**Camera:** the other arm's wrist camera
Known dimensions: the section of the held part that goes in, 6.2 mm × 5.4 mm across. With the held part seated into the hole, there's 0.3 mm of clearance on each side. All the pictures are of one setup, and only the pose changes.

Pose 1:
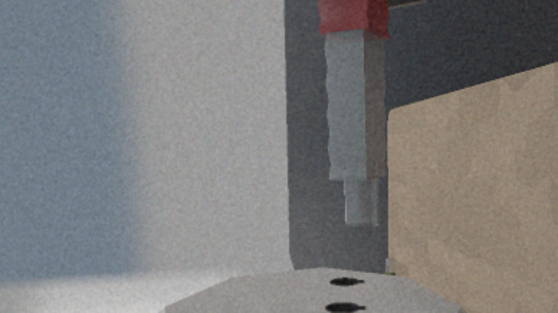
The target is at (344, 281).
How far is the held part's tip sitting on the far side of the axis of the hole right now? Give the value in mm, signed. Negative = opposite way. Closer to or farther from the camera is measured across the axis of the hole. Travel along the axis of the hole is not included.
-3
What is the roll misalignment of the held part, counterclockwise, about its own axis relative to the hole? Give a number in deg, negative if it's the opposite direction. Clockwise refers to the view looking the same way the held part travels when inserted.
-22
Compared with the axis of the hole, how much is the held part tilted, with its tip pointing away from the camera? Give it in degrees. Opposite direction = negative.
-2
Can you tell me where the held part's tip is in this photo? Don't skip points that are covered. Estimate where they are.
(360, 224)

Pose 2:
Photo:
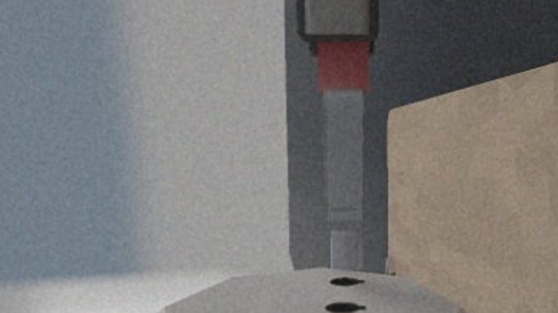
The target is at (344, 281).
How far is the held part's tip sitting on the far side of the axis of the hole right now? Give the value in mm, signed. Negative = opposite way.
0
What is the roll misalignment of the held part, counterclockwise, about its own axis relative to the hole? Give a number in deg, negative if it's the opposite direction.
0
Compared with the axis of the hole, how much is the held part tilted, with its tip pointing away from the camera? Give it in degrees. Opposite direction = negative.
0
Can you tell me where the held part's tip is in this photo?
(344, 268)

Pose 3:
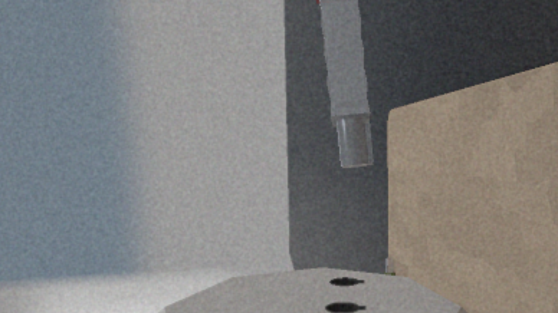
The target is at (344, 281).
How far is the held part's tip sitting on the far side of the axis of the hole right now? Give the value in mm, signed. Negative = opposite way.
2
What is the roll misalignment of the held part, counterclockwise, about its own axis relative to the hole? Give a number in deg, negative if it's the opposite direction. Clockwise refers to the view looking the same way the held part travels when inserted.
0
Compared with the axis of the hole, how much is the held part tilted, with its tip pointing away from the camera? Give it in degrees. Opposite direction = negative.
-10
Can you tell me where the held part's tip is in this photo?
(355, 165)

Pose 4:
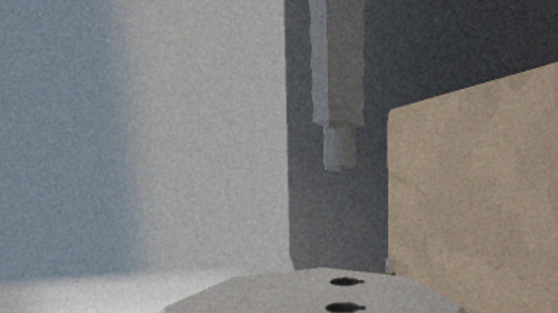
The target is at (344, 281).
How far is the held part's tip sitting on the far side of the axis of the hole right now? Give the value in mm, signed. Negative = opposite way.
7
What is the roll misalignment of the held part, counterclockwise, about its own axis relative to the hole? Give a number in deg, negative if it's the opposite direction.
20
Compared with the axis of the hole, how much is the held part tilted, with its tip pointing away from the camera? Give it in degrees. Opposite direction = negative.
8
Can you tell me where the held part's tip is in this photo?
(338, 168)

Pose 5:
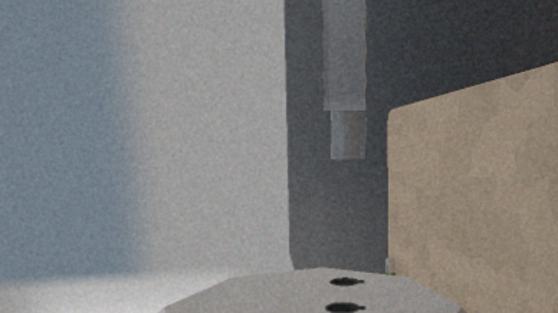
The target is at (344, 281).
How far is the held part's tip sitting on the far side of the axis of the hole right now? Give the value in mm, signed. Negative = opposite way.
-1
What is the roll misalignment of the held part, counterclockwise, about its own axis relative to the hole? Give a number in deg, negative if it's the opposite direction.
-2
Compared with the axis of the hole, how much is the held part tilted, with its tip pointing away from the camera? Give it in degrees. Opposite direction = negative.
1
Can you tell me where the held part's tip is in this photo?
(346, 159)

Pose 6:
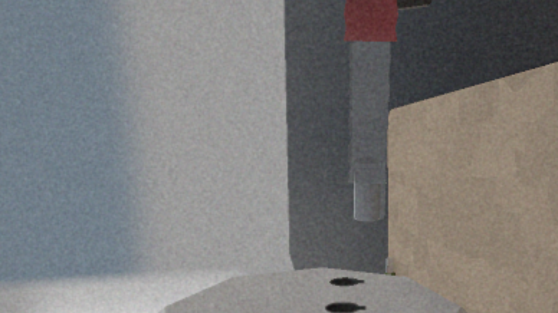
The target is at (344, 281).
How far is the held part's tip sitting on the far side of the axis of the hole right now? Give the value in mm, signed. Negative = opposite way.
5
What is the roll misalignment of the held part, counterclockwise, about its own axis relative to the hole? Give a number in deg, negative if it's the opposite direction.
-2
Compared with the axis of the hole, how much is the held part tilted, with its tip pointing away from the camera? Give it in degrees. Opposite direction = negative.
10
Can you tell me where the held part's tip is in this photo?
(366, 217)

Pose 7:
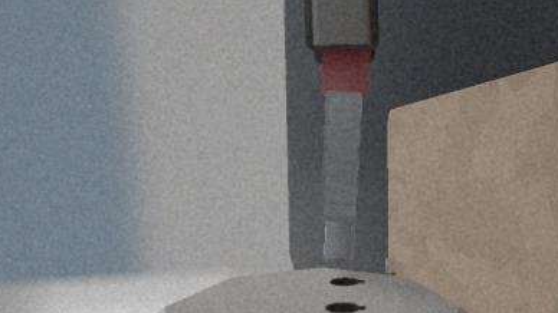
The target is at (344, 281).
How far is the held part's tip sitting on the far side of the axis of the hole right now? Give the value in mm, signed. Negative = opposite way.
6
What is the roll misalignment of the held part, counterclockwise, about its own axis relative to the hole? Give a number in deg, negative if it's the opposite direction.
0
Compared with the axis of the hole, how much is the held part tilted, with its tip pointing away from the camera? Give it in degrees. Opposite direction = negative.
-4
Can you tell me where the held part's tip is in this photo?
(336, 260)
